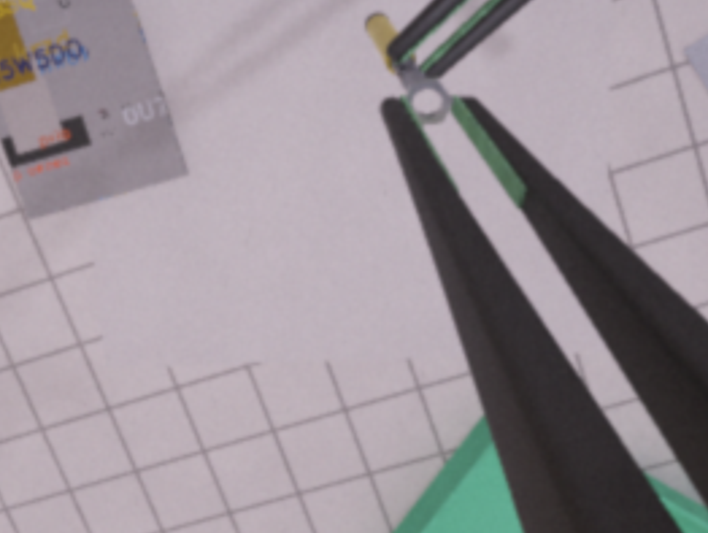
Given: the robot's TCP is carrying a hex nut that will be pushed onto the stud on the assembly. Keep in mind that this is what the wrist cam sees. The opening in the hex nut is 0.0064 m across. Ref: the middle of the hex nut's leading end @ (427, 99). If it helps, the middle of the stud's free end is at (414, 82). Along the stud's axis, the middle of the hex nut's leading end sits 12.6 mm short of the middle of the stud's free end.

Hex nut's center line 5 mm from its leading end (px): (427, 103)
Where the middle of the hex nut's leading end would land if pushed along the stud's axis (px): (418, 85)
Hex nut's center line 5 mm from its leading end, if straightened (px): (431, 105)
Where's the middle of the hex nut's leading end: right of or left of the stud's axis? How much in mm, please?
Right, 0.9 mm
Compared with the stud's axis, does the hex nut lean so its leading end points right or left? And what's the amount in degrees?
Unclear from this view: somewhere between 15° left and 16° right. A closer look or another angle would help.
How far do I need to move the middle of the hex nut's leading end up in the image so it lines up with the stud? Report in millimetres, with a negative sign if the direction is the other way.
0.8
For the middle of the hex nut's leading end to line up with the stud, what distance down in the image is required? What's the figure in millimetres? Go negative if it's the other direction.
-0.8
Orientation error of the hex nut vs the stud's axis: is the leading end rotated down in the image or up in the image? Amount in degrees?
Can't tell exactly from this view: probably between 17° up and 15° down. I'd look again from closer, or from another side.
